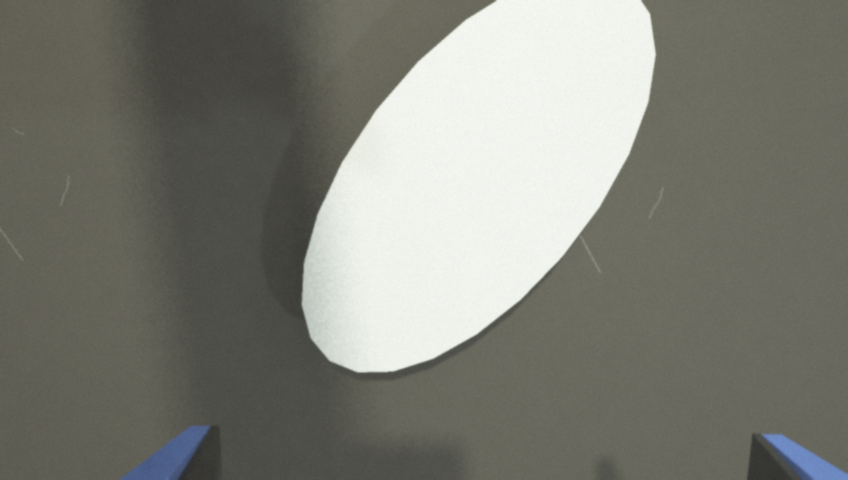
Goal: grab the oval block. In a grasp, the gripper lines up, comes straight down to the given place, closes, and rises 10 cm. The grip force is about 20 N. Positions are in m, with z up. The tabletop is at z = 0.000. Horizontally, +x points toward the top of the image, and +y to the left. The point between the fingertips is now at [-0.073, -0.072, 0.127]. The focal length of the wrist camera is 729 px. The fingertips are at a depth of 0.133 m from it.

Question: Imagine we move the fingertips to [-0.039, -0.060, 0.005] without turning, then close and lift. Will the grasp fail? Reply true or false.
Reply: true

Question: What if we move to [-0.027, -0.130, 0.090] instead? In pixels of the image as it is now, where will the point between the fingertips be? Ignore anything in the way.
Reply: [742, 184]

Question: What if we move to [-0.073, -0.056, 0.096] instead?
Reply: [403, 386]

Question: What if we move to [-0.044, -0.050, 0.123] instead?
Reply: [364, 302]

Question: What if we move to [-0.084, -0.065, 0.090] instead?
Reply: [442, 421]

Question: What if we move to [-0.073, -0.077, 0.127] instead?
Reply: [512, 458]
